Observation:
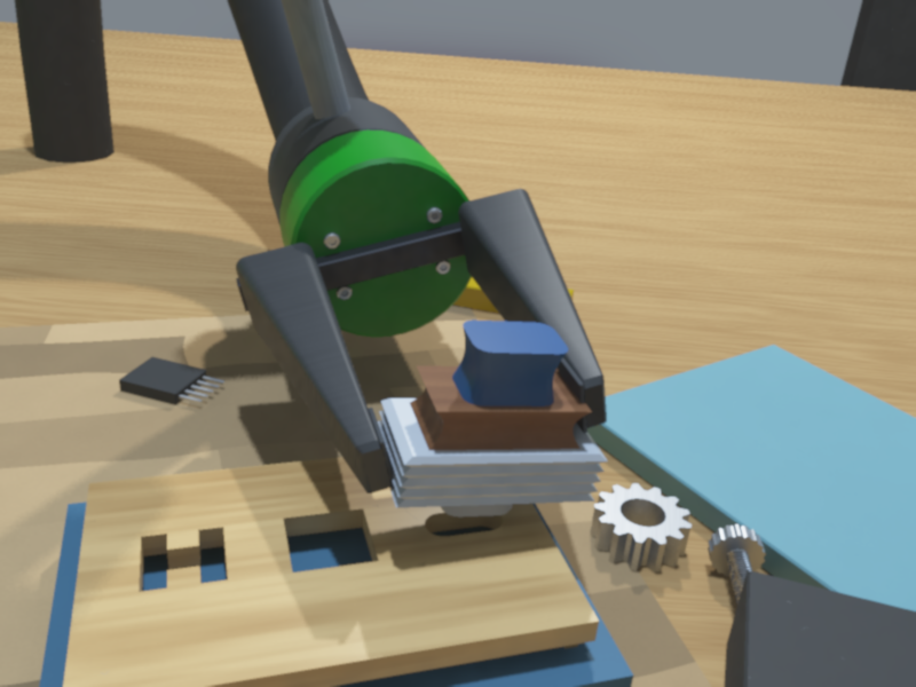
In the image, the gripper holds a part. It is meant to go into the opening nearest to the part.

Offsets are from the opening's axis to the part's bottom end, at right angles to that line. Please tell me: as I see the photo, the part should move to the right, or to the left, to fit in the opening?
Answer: To the left
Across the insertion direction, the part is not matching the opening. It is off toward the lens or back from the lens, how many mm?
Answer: Back from the lens, 3 mm.
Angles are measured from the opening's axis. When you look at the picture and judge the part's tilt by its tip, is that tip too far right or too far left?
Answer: The tip is too far left.
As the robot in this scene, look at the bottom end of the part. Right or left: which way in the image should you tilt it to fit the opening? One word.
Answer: right
